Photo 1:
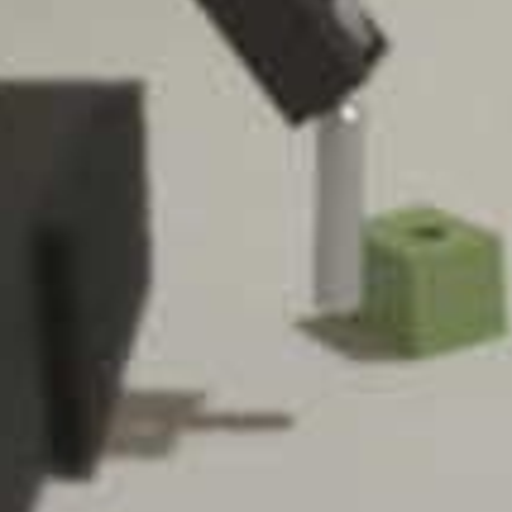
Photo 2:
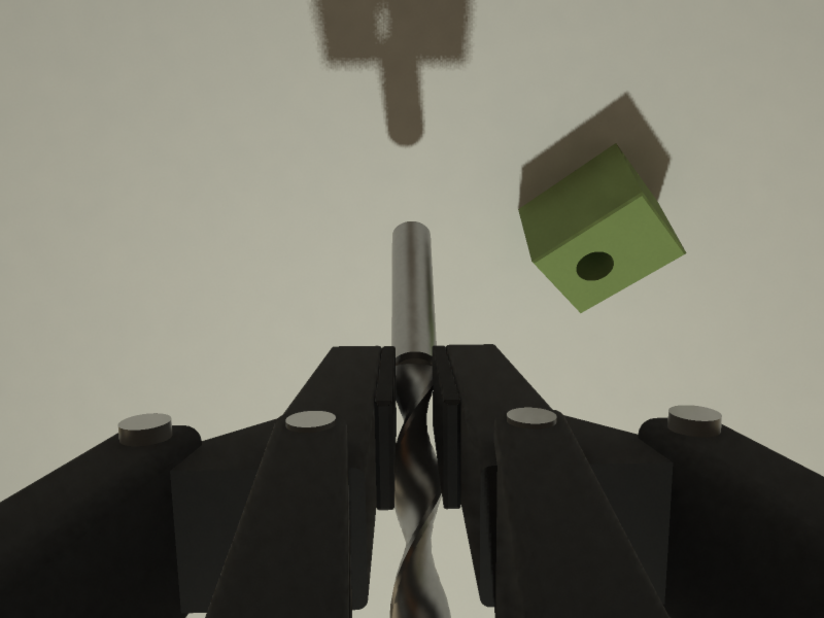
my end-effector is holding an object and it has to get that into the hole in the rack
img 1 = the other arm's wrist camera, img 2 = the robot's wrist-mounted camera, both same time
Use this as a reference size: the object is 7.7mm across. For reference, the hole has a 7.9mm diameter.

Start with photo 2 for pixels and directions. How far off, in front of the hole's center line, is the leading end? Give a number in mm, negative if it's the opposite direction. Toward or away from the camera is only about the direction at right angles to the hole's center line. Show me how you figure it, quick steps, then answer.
Photo 2: leading end at (411, 233), hole at (595, 266)
Photo 1: leading end at (336, 306), hole at (427, 233)
Let g be the gap along the axis, d the offset away from photo 2's camera, and s the offset to the right in photo 2
s ≈ -35.2 mm
In photo 2 it looks -18.8 mm out along the axis: 0.66 g + 0.74 d + 0.14 s = -18.8
In photo 1 it looks -11.3 mm out along the axis: 0.95 g + 0.03 d + 0.31 s = -11.3
Solving: g = 0.2 mm, d = -18.9 mm
Answer: 18.9
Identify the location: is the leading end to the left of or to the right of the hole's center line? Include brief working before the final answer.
Leading end at (411, 233), hole at (595, 266)
Gap along the axis ≈ 0.4 mm
Pushed straight in, it lands at (411, 232)
Its miss has a component of 172.2 px to the left
Scale that way ≈ 4.89 px/mm
Offset = 172.2 / 4.89 = 35.2 mm
Answer: Left
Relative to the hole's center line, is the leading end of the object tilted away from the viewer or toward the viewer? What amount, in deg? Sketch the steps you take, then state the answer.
If it were straight, the object would be seen about 35° from end-on
It's seen about 41° from end-on
Its rear end leans 41 - 35 = 6° away from the viewer, so its leading end points toward the viewer
Answer: Toward, 6°
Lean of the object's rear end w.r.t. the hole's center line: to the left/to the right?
Left
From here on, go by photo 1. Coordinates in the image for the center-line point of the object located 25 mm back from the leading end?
(339, 161)
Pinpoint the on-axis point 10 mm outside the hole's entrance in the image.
(424, 181)
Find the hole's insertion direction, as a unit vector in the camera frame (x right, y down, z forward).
[0.06, 0.98, 0.17]
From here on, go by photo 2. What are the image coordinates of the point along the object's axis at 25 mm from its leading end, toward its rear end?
(413, 327)
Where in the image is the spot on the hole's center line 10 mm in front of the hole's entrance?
(606, 297)
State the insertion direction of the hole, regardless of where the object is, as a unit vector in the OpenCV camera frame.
[-0.02, -0.67, 0.74]
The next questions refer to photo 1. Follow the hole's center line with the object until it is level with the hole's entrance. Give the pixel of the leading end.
(336, 309)
